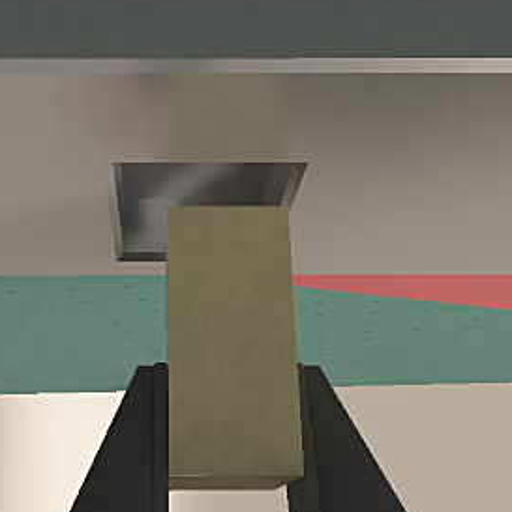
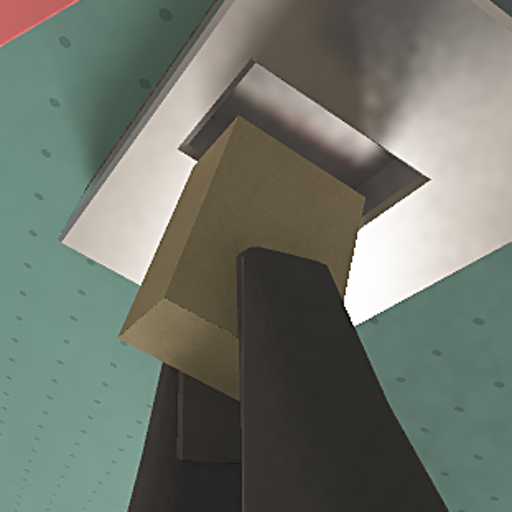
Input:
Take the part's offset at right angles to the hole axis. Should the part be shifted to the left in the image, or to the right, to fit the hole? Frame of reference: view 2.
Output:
It should be shifted to the right.
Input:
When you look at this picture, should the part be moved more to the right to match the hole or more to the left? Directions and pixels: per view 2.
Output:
right
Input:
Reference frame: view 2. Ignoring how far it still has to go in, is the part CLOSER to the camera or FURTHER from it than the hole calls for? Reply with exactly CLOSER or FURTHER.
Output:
FURTHER
